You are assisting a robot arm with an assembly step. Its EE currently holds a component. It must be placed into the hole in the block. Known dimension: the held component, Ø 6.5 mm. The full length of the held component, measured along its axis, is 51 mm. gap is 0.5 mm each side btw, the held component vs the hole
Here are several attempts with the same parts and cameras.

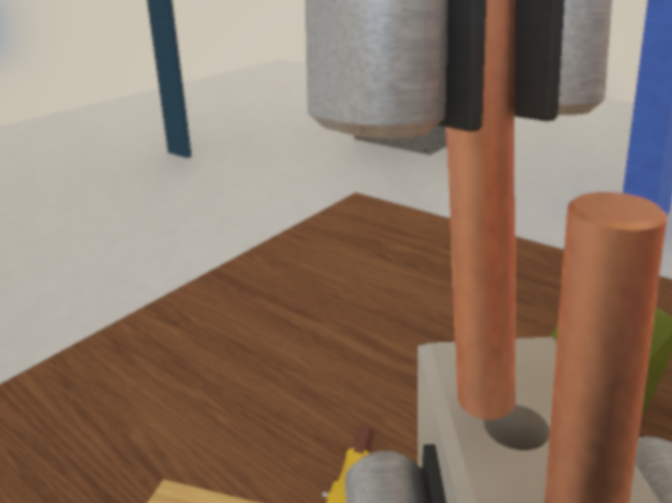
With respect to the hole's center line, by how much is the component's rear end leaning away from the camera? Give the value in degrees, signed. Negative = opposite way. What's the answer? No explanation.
-2.8

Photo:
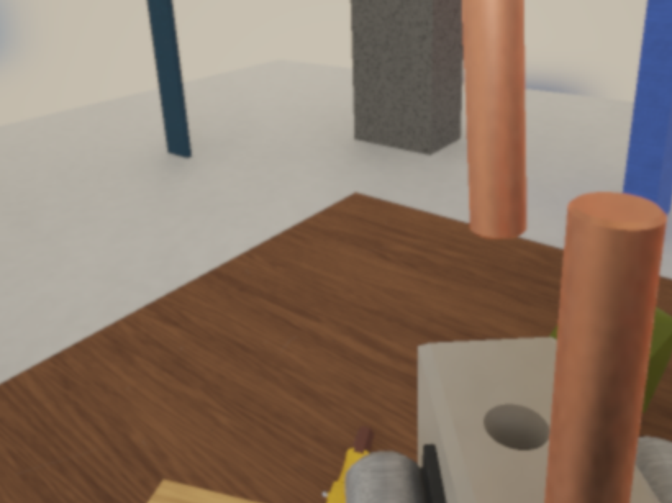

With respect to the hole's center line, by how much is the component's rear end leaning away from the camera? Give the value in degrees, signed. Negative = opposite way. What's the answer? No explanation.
3.3

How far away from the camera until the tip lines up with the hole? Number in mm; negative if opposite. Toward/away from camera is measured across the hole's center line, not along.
-7

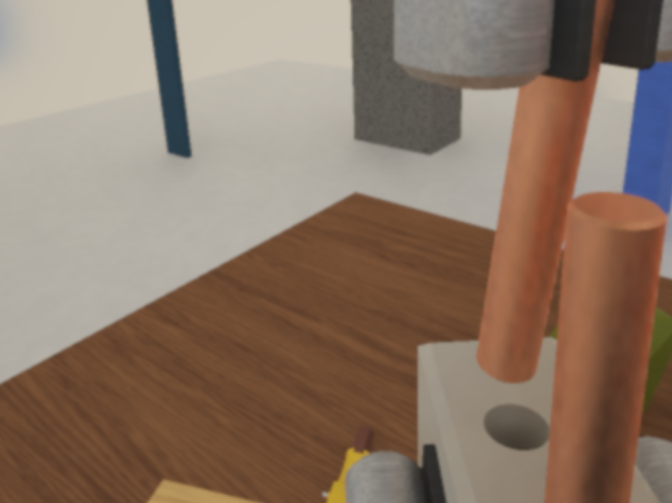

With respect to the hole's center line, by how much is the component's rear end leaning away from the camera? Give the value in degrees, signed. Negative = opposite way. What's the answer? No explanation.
-4.7

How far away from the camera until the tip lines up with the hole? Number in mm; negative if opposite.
1
